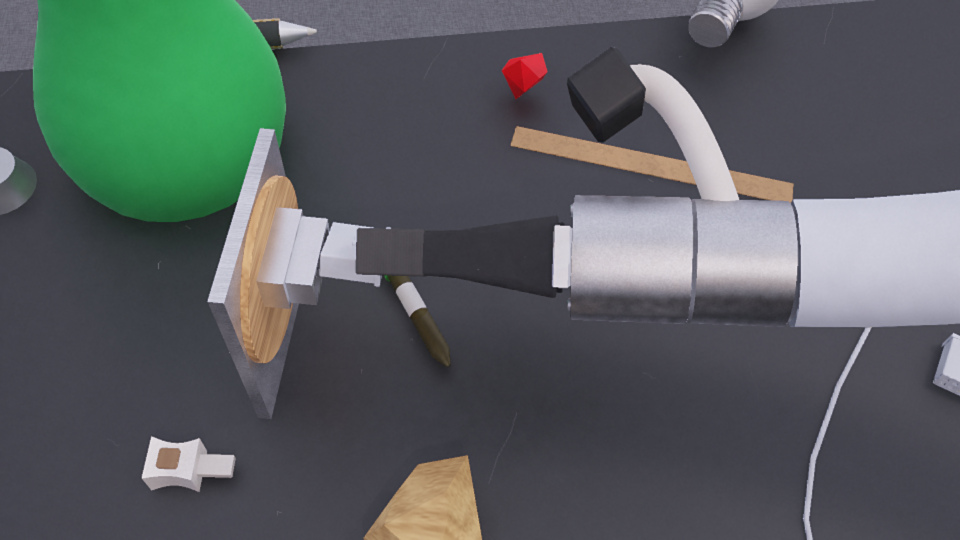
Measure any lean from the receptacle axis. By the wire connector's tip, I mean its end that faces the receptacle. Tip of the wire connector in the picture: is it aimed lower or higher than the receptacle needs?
higher
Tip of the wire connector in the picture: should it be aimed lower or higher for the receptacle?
lower
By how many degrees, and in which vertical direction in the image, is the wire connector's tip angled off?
2.0° up
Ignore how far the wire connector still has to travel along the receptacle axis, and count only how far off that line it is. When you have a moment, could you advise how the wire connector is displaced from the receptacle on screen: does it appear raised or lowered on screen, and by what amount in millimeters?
Raised, 5.7 mm
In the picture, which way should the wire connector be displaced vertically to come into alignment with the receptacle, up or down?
Down
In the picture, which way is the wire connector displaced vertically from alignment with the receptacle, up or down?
Up
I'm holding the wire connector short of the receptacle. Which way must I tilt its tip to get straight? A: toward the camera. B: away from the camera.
B
